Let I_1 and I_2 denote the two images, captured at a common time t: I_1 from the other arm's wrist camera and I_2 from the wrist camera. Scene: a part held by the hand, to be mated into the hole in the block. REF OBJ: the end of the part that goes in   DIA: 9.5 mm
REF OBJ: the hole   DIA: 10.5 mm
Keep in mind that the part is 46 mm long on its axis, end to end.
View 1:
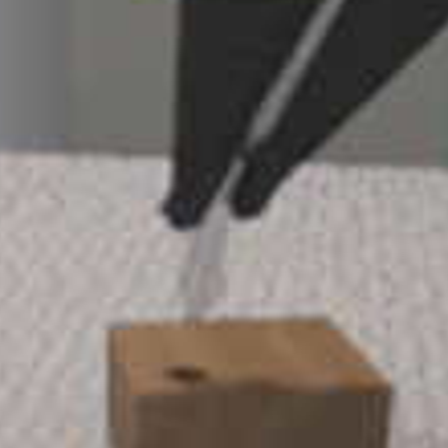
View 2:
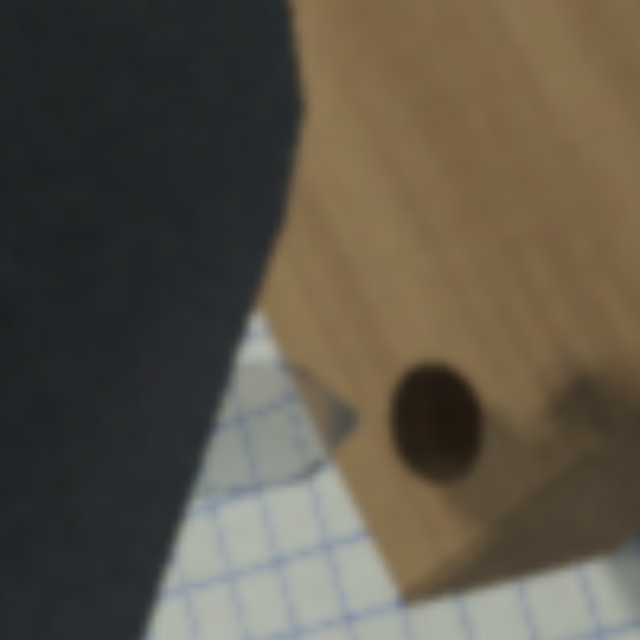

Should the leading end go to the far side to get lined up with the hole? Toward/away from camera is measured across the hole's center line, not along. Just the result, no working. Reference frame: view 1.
no
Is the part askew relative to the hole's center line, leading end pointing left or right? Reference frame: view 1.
left
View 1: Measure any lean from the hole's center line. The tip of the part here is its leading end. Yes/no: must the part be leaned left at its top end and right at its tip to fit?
yes
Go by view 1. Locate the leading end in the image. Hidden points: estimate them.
(192,325)
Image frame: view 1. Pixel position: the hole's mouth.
(187,374)
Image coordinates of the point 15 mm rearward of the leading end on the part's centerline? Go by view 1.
(203,260)
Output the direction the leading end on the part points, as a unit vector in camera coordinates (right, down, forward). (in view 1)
[-0.14, 0.90, 0.41]
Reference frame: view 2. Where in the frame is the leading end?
(346,418)
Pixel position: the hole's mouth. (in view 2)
(435,423)
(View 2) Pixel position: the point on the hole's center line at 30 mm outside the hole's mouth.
(166,459)
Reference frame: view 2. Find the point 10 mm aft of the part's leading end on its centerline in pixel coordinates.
(268,425)
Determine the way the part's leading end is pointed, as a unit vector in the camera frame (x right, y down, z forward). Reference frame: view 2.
[0.41, 0.09, 0.91]
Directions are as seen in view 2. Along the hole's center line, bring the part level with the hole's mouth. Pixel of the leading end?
(439,406)
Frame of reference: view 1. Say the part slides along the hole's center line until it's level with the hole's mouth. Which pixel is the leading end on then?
(191,372)
